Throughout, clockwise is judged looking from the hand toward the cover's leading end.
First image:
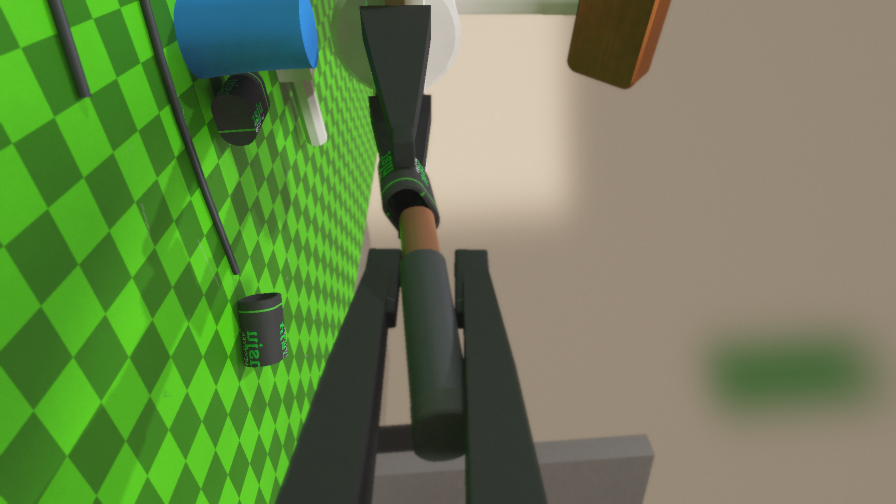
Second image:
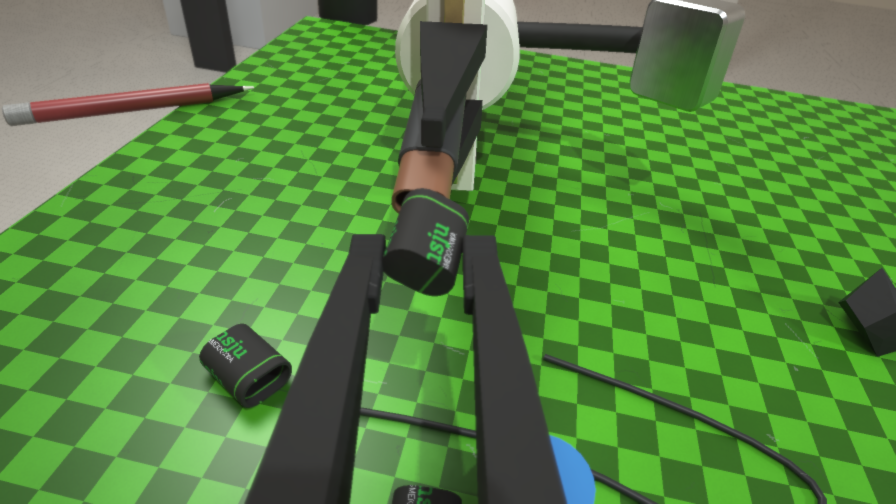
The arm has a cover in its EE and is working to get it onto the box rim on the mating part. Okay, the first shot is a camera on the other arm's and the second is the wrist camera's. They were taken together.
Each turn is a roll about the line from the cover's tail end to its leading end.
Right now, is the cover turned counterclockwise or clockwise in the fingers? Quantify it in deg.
clockwise, 28°
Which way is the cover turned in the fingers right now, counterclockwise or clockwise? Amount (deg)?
clockwise, 28°
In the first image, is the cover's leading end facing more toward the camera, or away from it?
toward
